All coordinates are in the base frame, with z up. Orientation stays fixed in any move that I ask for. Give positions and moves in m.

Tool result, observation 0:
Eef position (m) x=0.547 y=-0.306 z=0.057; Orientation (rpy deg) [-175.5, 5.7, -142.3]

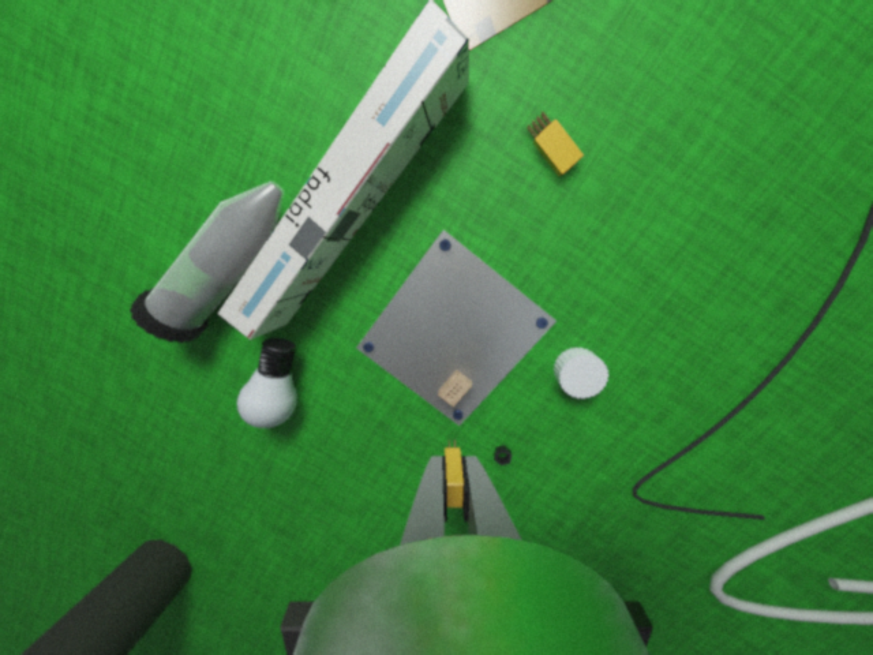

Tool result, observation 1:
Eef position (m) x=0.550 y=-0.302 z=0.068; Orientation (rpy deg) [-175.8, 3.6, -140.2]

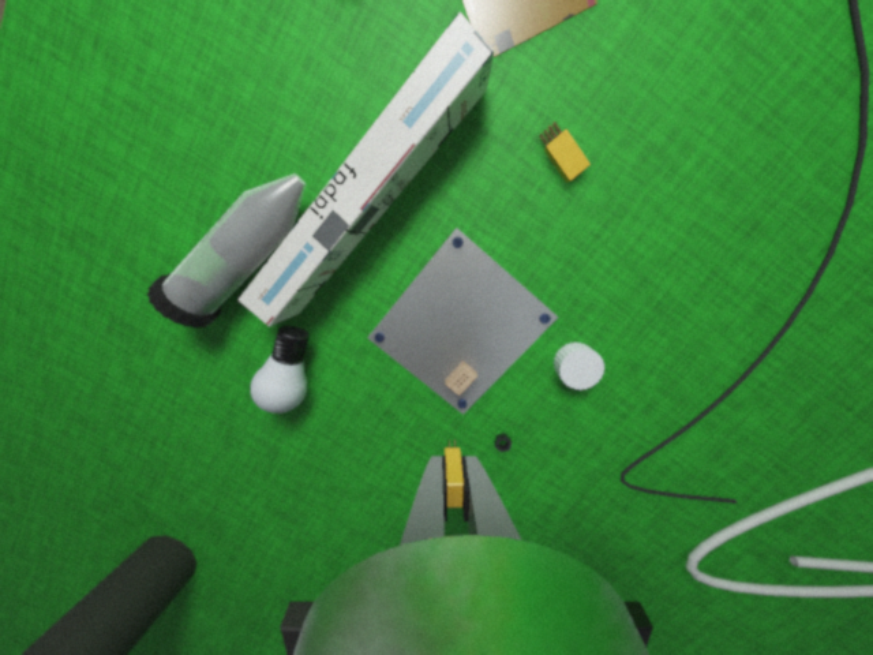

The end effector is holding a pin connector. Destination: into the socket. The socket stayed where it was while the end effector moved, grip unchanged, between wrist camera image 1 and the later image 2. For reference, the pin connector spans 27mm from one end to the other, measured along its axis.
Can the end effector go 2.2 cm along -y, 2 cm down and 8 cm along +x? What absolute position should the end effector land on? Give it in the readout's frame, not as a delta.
x=0.630 y=-0.324 z=0.048
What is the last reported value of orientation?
[-175.8, 3.6, -140.2]
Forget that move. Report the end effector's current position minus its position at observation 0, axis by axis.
x=0.003 y=0.004 z=0.011
